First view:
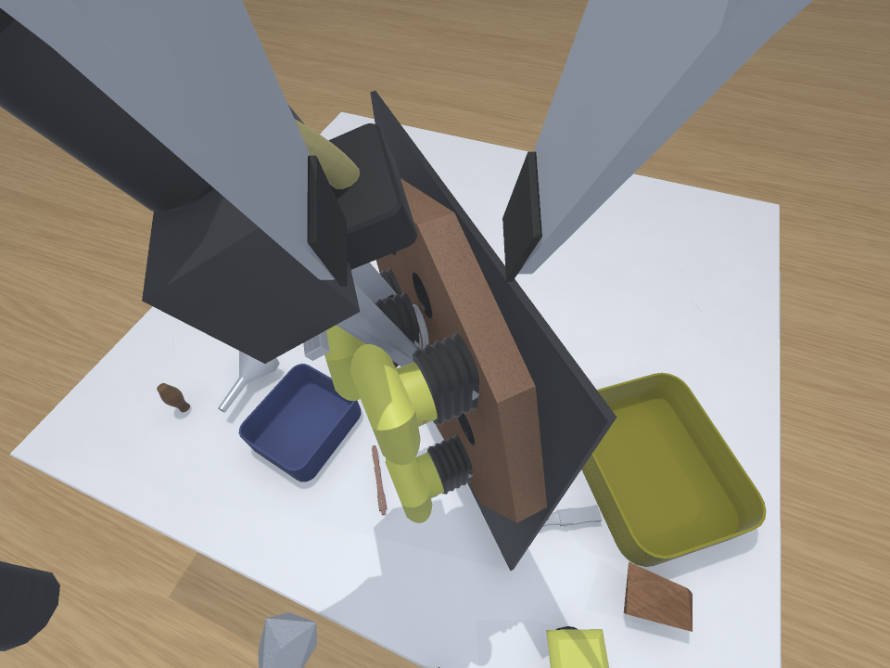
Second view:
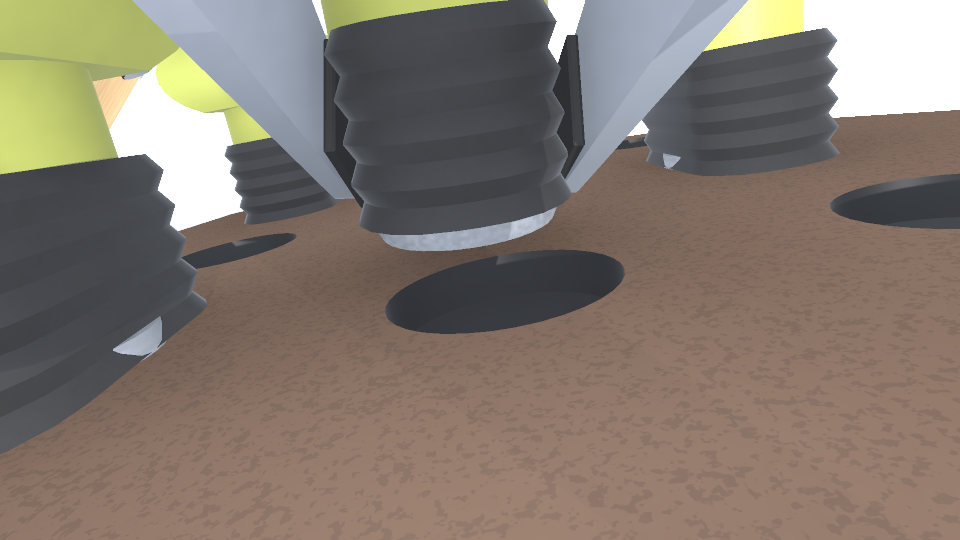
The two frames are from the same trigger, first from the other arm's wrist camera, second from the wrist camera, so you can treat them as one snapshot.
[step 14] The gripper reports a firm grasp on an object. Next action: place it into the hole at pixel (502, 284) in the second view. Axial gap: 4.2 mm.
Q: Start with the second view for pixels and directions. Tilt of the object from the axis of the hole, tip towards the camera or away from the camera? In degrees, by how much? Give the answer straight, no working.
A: Away, 4 degrees
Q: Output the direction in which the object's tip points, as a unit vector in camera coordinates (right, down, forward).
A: [0.13, 0.93, 0.33]
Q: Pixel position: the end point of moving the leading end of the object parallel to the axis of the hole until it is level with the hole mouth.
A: (472, 246)
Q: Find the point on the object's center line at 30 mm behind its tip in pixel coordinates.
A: (440, 38)
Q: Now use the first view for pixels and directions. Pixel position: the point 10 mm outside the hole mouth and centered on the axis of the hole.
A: (407, 301)
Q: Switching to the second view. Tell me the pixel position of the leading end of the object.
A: (468, 222)
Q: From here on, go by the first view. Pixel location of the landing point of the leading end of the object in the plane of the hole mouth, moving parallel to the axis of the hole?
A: (426, 323)
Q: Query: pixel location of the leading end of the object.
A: (420, 325)
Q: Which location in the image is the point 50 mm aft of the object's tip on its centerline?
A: (348, 346)
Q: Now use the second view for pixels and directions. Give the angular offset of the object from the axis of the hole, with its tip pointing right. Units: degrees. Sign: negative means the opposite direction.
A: -2
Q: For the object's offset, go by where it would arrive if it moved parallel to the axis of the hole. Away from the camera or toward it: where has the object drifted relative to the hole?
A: Away from it
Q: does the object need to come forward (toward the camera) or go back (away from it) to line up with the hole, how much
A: forward, 26 mm
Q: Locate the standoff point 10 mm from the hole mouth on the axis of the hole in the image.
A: (489, 211)
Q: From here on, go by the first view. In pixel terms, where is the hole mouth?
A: (422, 295)
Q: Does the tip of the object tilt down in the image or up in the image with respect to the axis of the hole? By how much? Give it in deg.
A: Down, 4 degrees
